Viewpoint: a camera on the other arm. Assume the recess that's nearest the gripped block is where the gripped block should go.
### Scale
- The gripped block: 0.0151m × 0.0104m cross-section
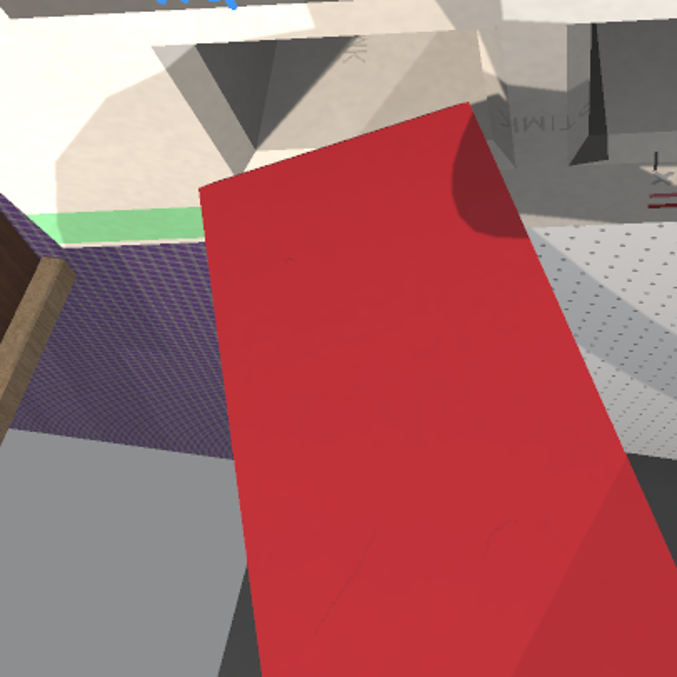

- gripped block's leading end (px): (355, 189)
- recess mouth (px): (353, 114)
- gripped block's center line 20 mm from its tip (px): (454, 529)
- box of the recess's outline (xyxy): [187, 46, 492, 169]
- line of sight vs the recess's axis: 55 deg
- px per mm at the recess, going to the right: 16.9
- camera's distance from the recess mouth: 5.1 cm
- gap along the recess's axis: 4 mm
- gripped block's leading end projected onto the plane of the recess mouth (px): (361, 132)
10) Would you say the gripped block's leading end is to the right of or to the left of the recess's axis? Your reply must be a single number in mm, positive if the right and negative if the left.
+1
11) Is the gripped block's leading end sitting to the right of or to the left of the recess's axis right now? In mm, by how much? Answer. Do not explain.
right, 1 mm
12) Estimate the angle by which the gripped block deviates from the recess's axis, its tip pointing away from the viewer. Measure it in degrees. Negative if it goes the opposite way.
+11
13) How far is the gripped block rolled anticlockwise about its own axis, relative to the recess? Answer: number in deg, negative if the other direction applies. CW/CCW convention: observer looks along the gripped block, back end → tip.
0
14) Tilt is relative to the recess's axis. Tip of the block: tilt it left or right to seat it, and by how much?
Right by 17°
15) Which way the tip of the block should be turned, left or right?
It should be turned to the right.
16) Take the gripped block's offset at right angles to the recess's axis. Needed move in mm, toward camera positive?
2 mm
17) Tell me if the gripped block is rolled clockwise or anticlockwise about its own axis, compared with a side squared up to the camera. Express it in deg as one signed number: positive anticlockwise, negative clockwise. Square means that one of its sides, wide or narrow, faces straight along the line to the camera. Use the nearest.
+3
